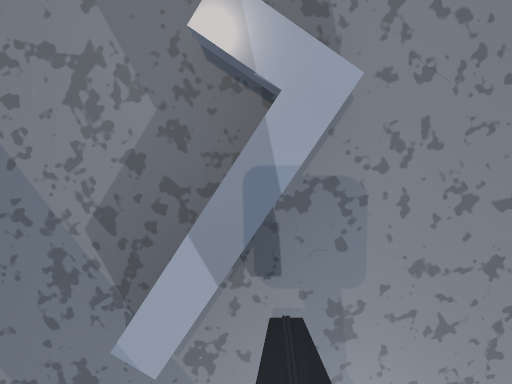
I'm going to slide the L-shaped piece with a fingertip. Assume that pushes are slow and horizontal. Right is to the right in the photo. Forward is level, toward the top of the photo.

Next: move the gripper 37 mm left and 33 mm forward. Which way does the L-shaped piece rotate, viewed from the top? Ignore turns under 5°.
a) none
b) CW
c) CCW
b
